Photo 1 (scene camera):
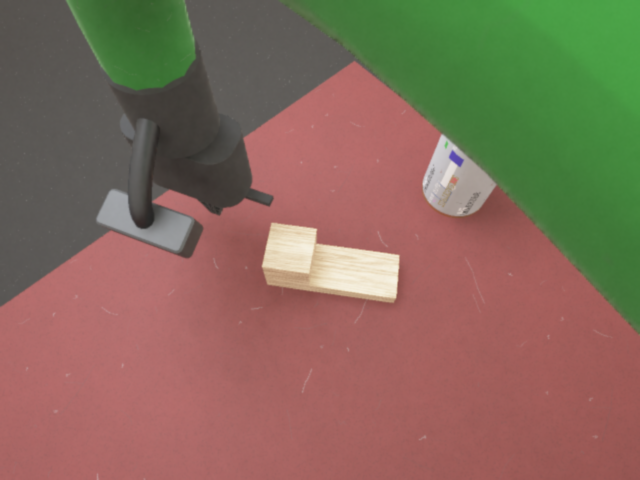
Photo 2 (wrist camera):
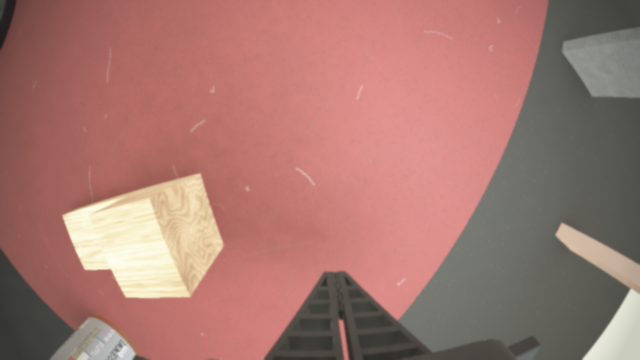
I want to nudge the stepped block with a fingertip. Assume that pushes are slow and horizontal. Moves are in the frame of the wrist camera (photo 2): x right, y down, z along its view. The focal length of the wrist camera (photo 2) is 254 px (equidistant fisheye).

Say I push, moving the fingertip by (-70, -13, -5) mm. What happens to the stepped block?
It slides along with almost no turn.
